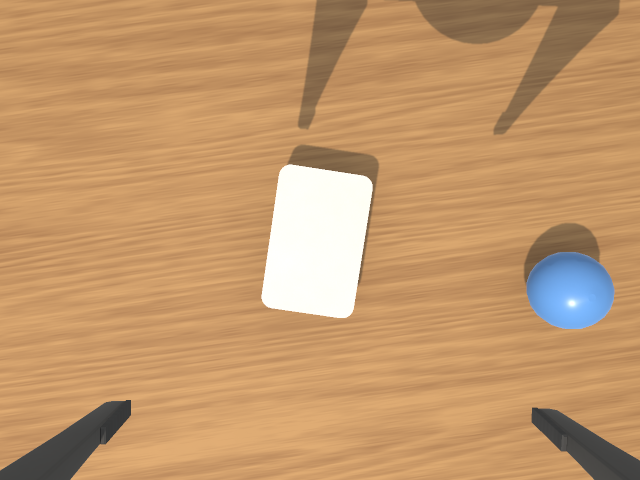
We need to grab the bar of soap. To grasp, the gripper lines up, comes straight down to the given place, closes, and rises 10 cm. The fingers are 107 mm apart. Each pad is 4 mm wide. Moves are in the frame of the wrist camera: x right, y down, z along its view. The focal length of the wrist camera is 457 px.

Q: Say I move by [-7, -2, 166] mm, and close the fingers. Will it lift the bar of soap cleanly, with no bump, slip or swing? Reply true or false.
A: false
